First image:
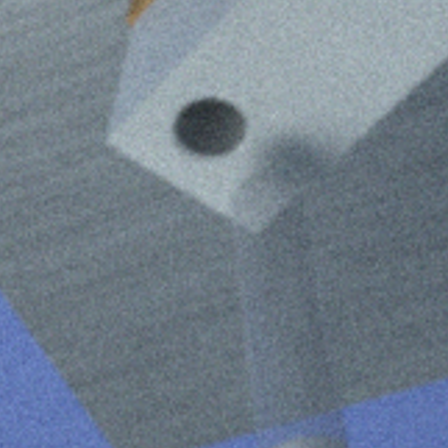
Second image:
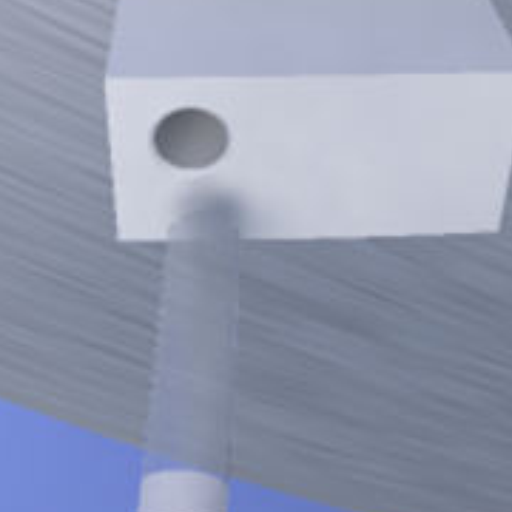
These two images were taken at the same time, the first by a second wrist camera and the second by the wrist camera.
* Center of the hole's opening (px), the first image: (211, 131)
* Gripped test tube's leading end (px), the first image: (265, 193)
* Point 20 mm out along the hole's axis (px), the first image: (204, 215)
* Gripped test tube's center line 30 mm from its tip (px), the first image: (291, 370)
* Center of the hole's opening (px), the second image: (191, 142)
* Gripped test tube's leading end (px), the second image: (204, 232)
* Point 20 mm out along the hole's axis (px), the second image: (188, 227)
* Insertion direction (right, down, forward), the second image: [0.03, -0.49, 0.87]
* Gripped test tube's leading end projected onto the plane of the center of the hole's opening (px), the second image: (204, 193)
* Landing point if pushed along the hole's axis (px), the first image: (265, 154)
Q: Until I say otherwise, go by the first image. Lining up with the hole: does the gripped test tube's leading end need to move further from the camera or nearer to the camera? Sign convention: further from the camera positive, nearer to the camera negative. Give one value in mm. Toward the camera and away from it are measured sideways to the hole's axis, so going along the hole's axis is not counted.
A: -4.5
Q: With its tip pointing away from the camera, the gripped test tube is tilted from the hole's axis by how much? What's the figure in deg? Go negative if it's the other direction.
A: -9
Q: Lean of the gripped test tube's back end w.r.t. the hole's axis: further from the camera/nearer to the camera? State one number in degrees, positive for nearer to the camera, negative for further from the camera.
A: -9
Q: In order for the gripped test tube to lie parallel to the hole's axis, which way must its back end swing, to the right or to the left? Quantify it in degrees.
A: Left, 7°
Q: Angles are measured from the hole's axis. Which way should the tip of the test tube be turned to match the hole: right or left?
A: Right
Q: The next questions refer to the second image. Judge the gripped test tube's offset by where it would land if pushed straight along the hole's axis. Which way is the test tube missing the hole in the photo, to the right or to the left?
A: It's missing it to the right.
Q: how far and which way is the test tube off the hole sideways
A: 2.2 mm right
